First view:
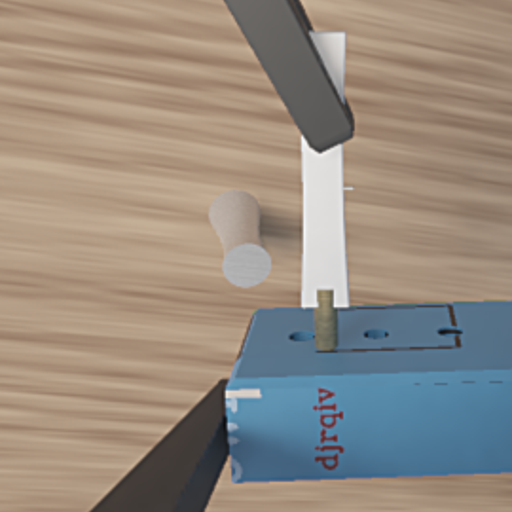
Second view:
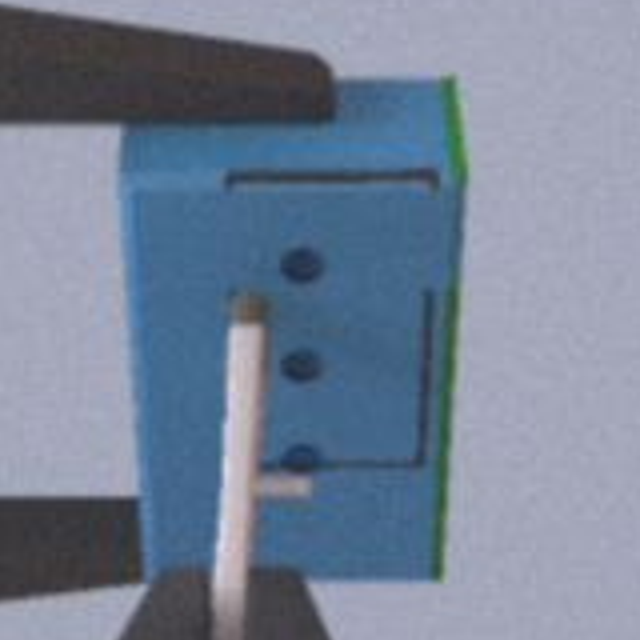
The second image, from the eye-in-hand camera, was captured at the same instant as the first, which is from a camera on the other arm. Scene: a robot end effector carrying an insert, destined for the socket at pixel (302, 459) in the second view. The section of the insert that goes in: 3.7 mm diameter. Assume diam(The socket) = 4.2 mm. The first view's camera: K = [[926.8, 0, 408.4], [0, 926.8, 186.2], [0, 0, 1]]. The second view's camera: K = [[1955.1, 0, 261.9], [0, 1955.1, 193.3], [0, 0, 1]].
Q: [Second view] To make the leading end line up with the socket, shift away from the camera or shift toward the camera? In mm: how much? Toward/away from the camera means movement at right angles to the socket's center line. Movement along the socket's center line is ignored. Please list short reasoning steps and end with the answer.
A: The second view: leading end at [251, 304], socket at [302, 459]
The first view: leading end at [326, 345], socket at [450, 331]
Let g be the gap along the axis, d the offset away from the second view's camera, and s the offset to the right in the second view
s ≈ -4.8 mm
In the second view it looks -14.0 mm out along the axis: 0.69 g + 0.72 d + 0.01 s = -14.0
In the first view it looks -19.1 mm across the axis (right is positive): 1.0 d - 0.07 s = -19.1
Solving: g = 0.1 mm, d = -19.4 mm
=> Away, 19.4 mm

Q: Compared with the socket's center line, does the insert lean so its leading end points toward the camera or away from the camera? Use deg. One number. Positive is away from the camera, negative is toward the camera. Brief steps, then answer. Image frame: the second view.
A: If it were straight, the insert would be seen about 39° from end-on
It's seen about 41° from end-on
Its rear end leans 41 - 39 = 2° away from the camera, so its leading end points toward the camera
=> -2

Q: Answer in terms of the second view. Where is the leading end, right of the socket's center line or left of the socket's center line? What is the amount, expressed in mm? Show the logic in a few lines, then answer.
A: Leading end at [251, 304], socket at [302, 459]
Gap along the axis ≈ 0.2 mm
Pushed straight in, it lands at [251, 303]
Its miss has a component of 51.0 px left
Scale that way ≈ 10.67 px/mm
Offset = 51.0 / 10.67 = 4.8 mm
=> Left, 4.8 mm
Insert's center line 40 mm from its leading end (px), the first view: [321, 89]
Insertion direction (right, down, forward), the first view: [0.02, 0.97, 0.23]
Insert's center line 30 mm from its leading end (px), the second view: [235, 554]
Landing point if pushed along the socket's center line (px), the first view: [326, 347]

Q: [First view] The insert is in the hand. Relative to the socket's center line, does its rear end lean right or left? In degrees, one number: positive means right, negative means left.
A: 1

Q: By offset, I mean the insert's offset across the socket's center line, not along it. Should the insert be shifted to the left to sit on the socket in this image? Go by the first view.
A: No

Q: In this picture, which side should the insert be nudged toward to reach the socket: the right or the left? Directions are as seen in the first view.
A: It should be nudged toward the right.
